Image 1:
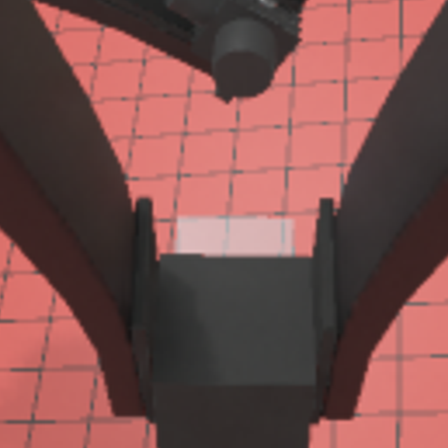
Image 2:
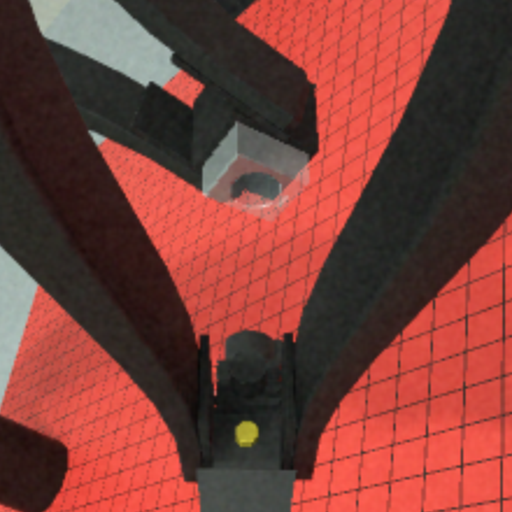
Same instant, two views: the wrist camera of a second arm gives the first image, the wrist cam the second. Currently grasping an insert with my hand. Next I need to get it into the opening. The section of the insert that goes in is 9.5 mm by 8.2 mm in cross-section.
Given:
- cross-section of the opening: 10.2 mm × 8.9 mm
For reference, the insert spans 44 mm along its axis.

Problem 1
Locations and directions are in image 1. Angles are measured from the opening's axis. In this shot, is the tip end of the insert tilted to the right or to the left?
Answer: It's tilted to the left.

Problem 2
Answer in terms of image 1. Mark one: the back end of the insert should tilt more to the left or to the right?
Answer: left

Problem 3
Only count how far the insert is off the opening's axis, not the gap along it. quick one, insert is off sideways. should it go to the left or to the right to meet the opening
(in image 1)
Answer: to the left

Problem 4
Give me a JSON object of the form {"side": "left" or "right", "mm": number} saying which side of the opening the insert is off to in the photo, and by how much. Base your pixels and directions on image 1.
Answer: {"side": "right", "mm": 0.8}

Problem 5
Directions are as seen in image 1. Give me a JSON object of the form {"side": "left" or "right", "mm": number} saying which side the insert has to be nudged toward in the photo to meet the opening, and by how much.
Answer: {"side": "left", "mm": 0.8}

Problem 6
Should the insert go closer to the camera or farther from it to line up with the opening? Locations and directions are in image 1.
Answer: Farther

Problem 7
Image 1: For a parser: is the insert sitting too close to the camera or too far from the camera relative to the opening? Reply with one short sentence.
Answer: It is too close to the camera.
